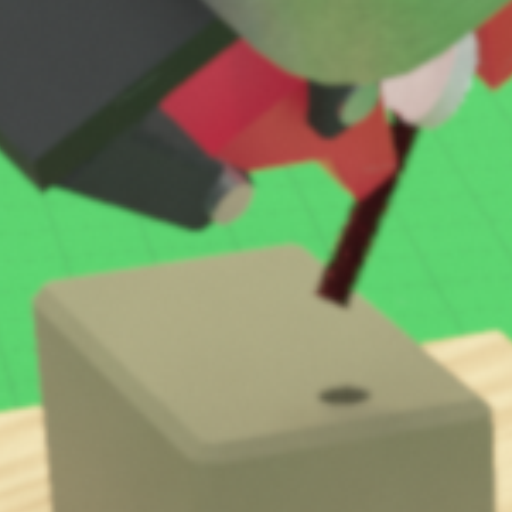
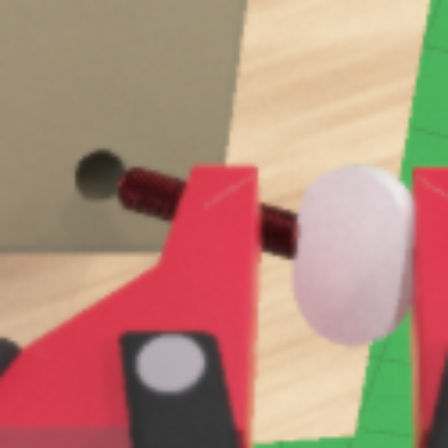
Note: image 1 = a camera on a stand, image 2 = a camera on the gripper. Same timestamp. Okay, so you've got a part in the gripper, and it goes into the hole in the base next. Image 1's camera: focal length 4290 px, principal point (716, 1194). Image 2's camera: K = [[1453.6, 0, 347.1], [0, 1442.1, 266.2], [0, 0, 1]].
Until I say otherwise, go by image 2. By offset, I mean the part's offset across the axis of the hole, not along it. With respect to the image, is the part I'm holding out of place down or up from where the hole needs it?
up
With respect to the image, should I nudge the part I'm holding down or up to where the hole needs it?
down
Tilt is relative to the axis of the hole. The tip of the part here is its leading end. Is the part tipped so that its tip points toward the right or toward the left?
Its tip points toward the left.
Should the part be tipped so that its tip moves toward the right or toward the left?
Its tip should move toward the right.
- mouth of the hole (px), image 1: (344, 394)
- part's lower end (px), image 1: (330, 300)
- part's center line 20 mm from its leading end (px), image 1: (413, 103)
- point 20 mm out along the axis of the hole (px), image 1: (333, 191)
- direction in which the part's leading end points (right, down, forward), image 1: [-0.41, 0.88, 0.24]
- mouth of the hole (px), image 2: (101, 177)
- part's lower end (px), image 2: (131, 187)
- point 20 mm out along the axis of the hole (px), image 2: (177, 248)
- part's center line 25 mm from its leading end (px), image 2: (370, 260)
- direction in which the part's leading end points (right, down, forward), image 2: [-0.83, -0.26, 0.50]
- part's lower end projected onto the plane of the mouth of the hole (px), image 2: (100, 159)
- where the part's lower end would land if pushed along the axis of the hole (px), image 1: (335, 389)
